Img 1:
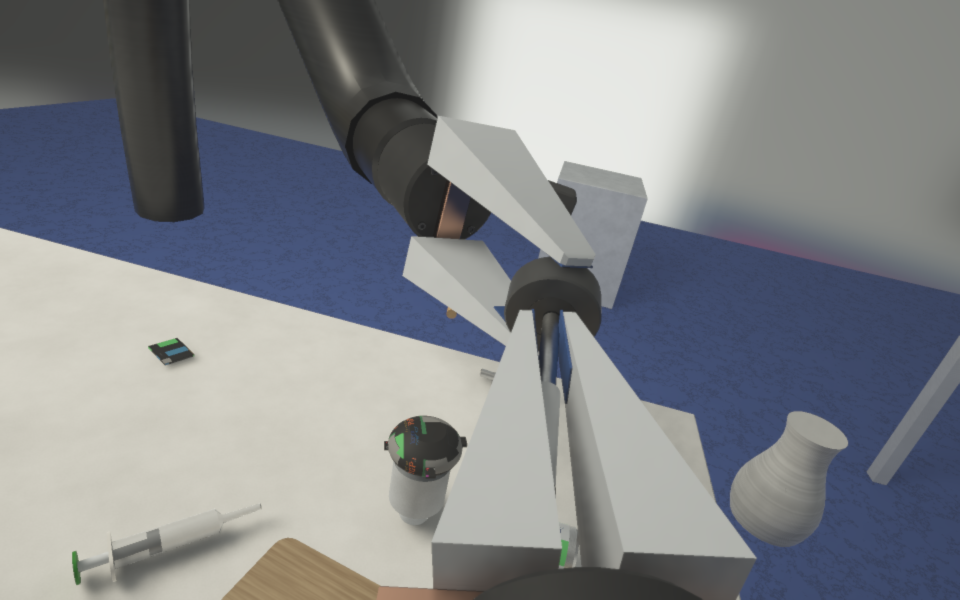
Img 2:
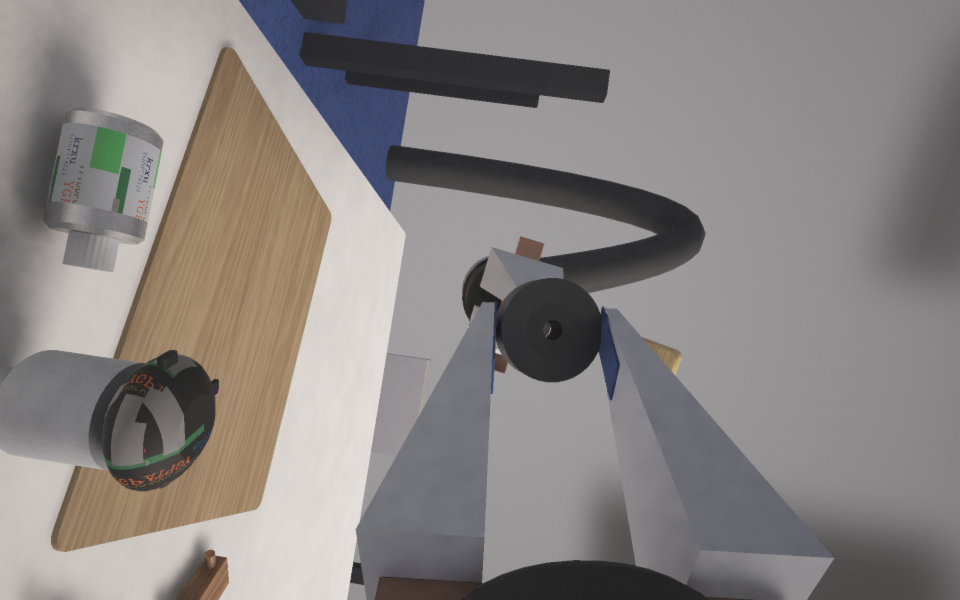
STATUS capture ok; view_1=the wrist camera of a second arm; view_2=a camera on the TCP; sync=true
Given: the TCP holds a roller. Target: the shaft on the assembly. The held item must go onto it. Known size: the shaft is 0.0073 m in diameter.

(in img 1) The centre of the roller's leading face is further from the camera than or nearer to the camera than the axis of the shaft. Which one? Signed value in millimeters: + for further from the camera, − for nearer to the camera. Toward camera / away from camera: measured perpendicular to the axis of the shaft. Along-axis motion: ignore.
0.1
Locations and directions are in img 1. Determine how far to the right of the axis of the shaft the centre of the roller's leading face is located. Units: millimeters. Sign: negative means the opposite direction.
0.1
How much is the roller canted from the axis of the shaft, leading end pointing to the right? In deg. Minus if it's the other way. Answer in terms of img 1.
-0.6
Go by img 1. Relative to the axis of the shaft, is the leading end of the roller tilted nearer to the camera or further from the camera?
Further
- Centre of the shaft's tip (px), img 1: [551, 320]
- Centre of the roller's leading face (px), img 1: [551, 318]
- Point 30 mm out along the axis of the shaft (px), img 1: [554, 284]
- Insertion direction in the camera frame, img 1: [-0.16, 0.52, -0.84]
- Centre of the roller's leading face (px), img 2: [541, 328]
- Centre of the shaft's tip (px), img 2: [541, 328]
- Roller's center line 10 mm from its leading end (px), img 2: [548, 329]
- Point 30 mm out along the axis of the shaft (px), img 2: [556, 331]
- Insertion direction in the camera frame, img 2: [-0.07, 0.02, 1.00]
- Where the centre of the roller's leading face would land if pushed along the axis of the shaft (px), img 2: [541, 328]
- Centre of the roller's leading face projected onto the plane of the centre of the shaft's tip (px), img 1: [551, 320]
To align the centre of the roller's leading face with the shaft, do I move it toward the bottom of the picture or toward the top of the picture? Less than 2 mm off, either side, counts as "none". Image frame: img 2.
none
